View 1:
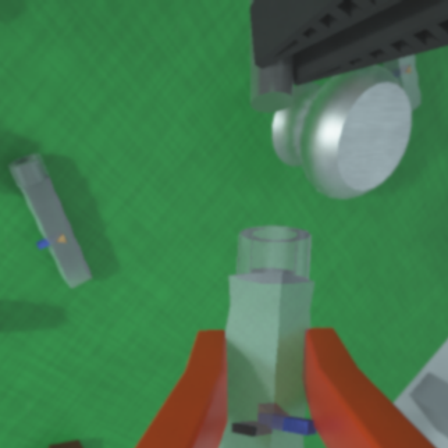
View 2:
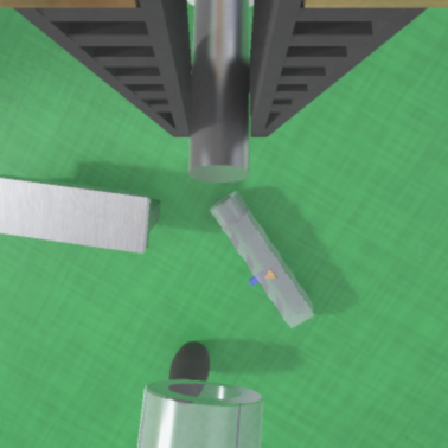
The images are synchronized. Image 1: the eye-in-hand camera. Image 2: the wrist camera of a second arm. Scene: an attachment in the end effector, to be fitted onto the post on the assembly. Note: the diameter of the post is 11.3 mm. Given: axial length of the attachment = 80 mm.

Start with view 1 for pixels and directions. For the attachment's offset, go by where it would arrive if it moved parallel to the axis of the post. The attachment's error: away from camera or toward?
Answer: Toward the camera.
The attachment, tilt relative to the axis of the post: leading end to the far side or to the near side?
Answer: Far side
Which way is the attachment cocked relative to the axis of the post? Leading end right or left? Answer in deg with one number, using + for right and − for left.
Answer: 4
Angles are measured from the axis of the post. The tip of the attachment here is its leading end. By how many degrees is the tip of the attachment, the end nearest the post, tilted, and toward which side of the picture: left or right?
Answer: 4° to the right
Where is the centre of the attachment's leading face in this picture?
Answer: (274, 234)
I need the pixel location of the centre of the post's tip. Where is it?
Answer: (271, 102)
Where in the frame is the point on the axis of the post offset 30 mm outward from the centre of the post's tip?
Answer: (273, 214)
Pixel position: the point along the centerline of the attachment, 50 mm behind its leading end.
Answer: (262, 426)
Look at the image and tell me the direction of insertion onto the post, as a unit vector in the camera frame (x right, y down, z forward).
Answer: [-0.01, -1.00, 0.01]
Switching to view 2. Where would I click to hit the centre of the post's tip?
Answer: (219, 174)
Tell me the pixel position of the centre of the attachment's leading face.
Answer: (204, 390)
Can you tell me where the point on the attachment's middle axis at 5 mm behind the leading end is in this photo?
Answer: (201, 425)
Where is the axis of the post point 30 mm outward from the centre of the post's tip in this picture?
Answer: (216, 350)
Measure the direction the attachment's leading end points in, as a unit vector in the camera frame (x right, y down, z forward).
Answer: [0.09, -0.96, 0.27]
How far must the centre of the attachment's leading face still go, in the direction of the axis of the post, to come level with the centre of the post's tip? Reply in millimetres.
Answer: 35.8 mm
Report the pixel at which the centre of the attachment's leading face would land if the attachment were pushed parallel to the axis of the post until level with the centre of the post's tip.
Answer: (209, 171)
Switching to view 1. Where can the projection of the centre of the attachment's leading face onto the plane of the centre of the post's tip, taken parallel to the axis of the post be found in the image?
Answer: (273, 97)
